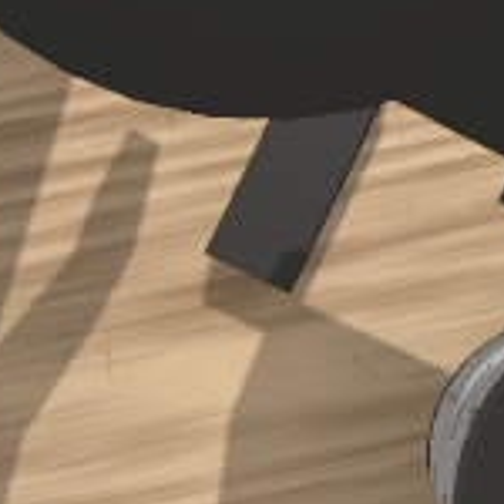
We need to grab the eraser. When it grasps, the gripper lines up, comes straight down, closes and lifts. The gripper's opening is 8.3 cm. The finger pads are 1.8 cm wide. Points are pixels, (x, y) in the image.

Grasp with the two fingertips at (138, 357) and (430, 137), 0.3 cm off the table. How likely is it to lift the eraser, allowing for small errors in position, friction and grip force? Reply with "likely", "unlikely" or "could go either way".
could go either way
